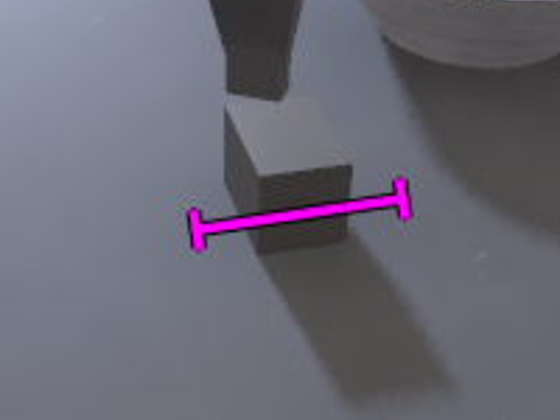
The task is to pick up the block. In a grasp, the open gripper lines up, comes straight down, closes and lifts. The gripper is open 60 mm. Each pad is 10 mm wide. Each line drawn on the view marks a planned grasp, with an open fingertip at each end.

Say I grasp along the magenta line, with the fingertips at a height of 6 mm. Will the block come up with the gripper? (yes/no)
yes
